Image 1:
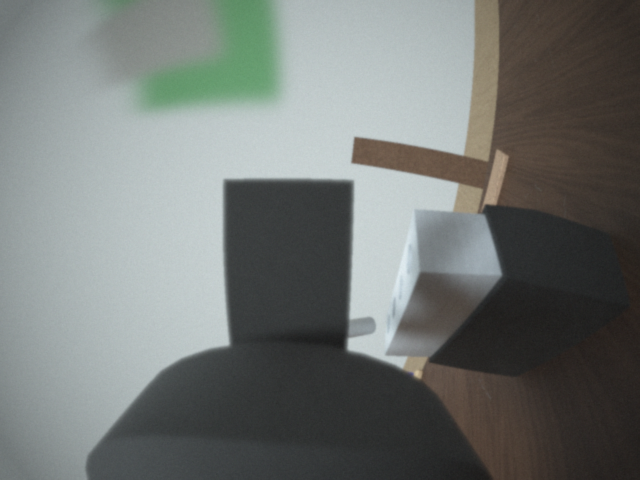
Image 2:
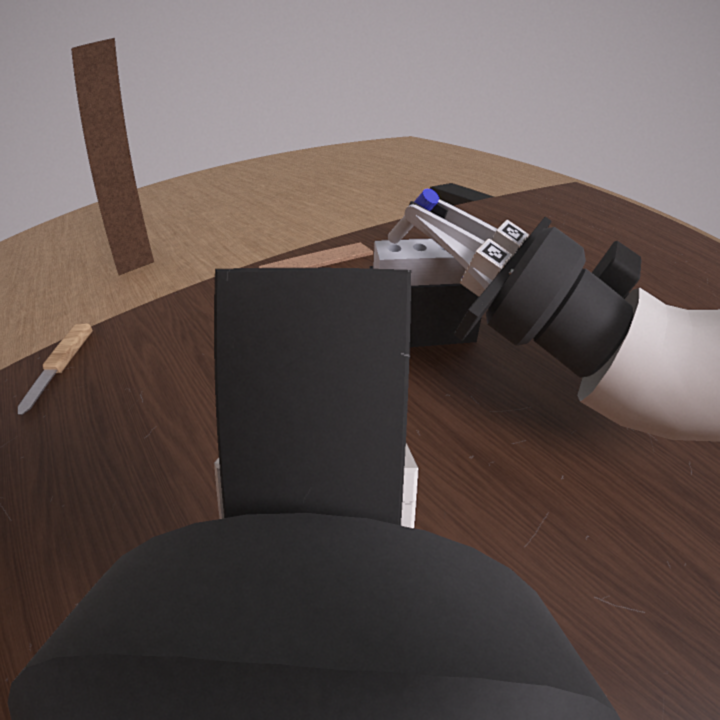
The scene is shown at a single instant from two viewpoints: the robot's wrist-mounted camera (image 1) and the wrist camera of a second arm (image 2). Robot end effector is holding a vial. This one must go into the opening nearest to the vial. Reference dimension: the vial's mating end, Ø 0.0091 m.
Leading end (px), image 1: (371, 324)
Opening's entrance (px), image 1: (388, 323)
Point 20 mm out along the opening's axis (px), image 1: (349, 321)
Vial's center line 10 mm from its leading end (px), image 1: (354, 327)
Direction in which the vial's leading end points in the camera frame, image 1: [0.94, -0.02, 0.35]
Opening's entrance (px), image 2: (394, 248)
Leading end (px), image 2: (392, 238)
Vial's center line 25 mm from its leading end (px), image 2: (410, 218)
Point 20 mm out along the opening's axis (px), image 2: (396, 224)
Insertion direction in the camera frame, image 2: [-0.02, 0.64, 0.77]
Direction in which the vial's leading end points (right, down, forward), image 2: [-0.40, 0.30, 0.87]
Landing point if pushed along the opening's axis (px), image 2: (392, 248)
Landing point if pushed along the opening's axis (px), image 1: (388, 325)
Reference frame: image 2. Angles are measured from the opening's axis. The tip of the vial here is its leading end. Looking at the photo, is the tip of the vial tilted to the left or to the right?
To the left.
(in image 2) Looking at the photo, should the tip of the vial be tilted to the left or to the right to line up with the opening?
To the right.
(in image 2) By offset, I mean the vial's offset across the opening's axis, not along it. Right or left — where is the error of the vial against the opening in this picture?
Left
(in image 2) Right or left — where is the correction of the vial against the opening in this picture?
Right
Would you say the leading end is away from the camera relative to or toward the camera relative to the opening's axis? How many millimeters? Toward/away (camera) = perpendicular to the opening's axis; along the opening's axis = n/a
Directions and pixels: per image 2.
0.9 mm toward
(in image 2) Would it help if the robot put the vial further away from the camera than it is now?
Yes
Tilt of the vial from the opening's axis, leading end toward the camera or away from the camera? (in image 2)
Away
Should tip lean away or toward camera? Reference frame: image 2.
toward
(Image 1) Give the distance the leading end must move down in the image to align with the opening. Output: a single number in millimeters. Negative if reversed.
-1.1
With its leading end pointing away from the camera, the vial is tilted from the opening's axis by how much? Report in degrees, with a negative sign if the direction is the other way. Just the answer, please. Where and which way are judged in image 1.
28
